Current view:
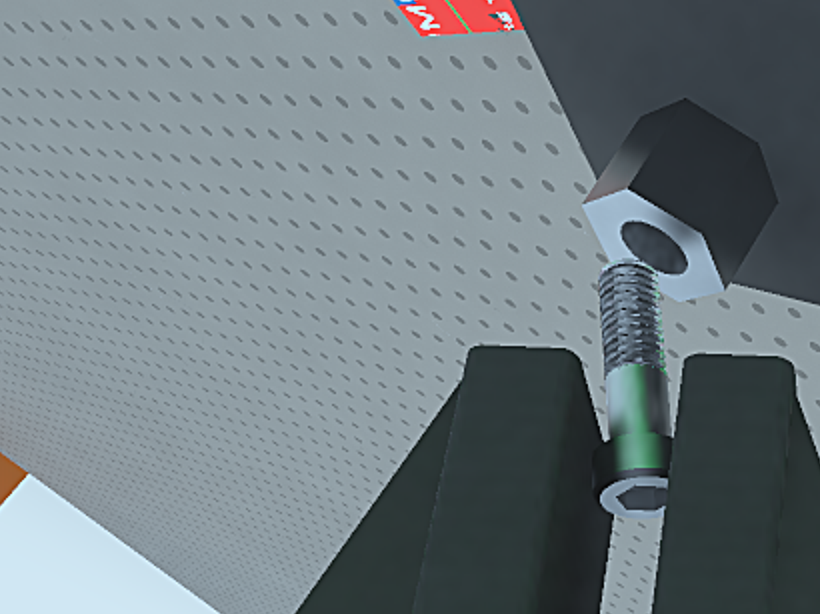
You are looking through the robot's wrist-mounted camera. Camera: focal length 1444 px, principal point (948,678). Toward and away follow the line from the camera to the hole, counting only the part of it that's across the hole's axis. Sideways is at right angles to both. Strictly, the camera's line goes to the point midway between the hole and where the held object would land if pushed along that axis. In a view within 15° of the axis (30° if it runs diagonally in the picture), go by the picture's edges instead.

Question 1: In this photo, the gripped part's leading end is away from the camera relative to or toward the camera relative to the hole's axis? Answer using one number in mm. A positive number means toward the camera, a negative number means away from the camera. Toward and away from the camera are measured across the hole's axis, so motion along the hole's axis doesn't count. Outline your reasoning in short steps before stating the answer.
Leading end at (628,276), hole at (654,248)
Gap along the axis ≈ 3.1 mm
Pushed straight in, it lands at (646,248)
Its miss has a component of 4.2 px away from the camera
Scale that way ≈ 6.1 px/mm
Offset = 4.2 / 6.1 = 0.7 mm
So: -0.7
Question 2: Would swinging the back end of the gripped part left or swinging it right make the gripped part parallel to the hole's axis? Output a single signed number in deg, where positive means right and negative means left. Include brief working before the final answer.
Leading end at (628,276)
20 mm back along its center line: (644,494)
If it were straight, that would be at (504,472)
The difference has a component of 129.3 px right
At about 13.6 px/mm, that's 129.3 / 13.6 = 9.5 mm
Its back end leans asin(9.5 / 20) = 28° that way, so its leading end points left
So: -28
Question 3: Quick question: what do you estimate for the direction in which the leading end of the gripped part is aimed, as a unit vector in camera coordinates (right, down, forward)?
[-0.14, -0.93, 0.34]
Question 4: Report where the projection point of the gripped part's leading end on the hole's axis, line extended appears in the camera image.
(636,276)
